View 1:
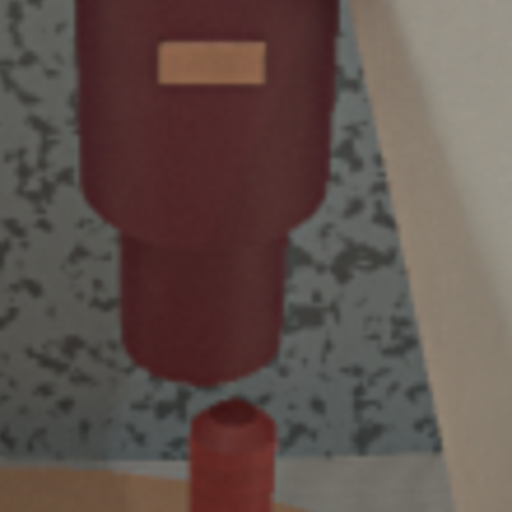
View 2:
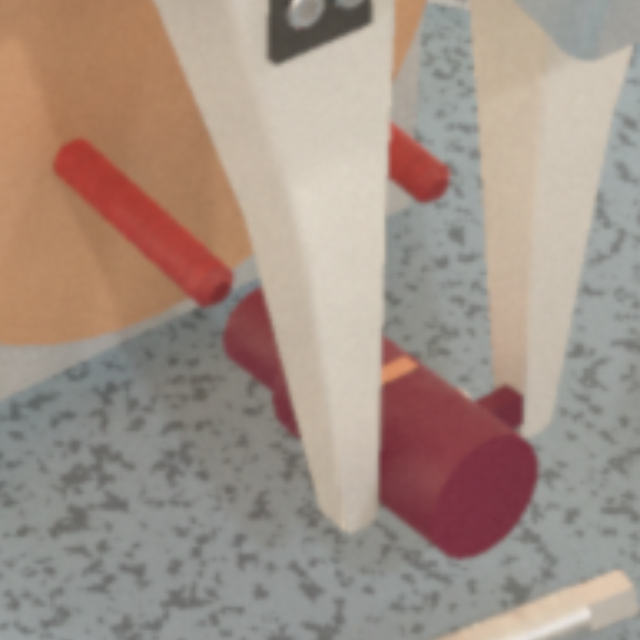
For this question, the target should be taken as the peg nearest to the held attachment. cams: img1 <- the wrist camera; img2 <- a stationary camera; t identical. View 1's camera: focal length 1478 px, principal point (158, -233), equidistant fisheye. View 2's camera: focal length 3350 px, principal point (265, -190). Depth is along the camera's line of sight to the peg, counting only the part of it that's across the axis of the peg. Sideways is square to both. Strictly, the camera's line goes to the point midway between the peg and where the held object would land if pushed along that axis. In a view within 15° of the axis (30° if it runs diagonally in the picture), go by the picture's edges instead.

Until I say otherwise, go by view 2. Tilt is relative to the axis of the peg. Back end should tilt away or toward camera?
away
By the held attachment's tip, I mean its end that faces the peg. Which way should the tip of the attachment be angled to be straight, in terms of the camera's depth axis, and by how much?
Toward the camera, 5°
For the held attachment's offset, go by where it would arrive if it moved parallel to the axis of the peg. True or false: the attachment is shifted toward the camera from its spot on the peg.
False
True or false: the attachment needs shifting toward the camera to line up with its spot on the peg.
True
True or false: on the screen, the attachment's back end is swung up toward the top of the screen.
True
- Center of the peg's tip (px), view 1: (233, 412)
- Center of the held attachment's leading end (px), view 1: (201, 335)
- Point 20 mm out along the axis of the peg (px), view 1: (239, 231)
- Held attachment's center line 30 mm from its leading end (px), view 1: (206, 60)
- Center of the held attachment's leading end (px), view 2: (258, 323)
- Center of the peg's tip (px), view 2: (220, 292)
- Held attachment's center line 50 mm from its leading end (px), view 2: (450, 470)
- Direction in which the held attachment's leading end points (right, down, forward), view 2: [-0.60, -0.35, 0.72]
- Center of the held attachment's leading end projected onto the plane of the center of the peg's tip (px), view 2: (234, 303)
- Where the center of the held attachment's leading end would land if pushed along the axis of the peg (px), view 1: (200, 390)
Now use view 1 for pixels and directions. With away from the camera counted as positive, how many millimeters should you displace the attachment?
-4 mm
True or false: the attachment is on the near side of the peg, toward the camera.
False
